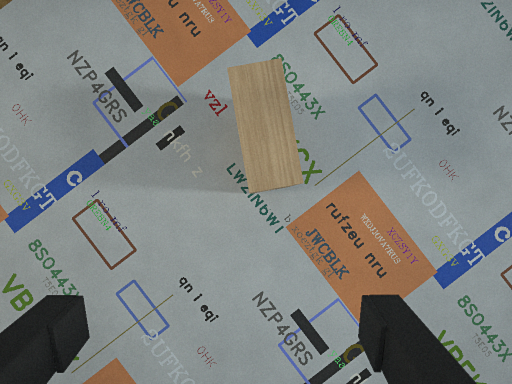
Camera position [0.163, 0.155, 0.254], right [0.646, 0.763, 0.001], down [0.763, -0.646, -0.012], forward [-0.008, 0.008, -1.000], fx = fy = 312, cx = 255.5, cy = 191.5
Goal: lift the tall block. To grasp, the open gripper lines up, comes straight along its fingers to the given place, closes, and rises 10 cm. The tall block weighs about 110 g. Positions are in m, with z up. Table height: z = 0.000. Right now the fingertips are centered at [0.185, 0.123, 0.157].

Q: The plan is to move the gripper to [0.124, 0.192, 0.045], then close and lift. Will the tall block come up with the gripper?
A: Yes.
